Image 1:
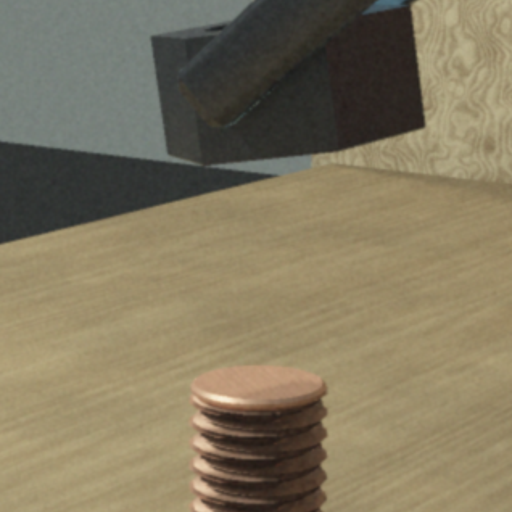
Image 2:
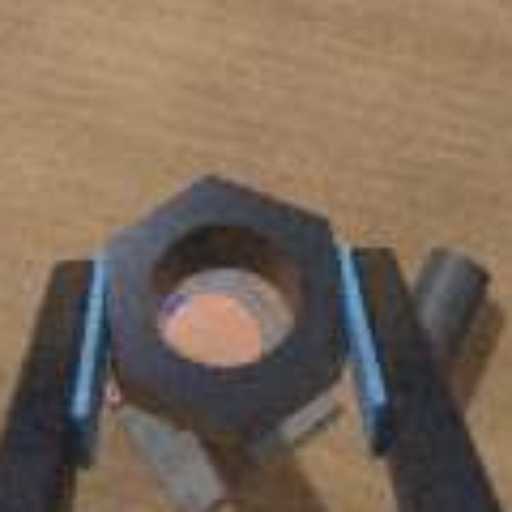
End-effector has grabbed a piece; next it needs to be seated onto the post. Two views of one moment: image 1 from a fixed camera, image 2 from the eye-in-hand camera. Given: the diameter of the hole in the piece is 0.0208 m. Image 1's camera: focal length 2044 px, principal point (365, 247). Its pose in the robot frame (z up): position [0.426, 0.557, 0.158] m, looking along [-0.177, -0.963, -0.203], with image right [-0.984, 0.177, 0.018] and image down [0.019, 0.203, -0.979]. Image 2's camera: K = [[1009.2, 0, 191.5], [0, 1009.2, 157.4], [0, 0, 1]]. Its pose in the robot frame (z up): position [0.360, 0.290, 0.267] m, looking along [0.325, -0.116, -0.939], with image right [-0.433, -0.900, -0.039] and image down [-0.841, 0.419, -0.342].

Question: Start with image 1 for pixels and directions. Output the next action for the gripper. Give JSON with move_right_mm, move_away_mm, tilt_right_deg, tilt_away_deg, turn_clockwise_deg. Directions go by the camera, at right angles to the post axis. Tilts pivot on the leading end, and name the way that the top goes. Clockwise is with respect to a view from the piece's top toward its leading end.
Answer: {"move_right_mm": -4.8, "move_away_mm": -1.2, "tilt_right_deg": 8, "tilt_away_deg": -2, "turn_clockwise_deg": 0}
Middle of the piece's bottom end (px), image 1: (295, 142)
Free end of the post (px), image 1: (258, 382)
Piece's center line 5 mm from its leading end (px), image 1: (290, 106)
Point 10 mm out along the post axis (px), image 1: (259, 313)
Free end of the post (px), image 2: (212, 343)
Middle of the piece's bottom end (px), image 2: (225, 332)
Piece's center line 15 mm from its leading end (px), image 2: (224, 297)
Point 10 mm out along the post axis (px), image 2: (211, 333)
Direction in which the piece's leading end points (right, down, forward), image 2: [0.04, 0.48, 0.88]
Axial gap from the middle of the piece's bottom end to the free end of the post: 34.2 mm
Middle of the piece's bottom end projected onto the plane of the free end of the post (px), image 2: (227, 365)
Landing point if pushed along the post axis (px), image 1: (292, 380)
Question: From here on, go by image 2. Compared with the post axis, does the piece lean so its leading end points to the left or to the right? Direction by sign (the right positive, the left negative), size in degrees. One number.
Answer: 0
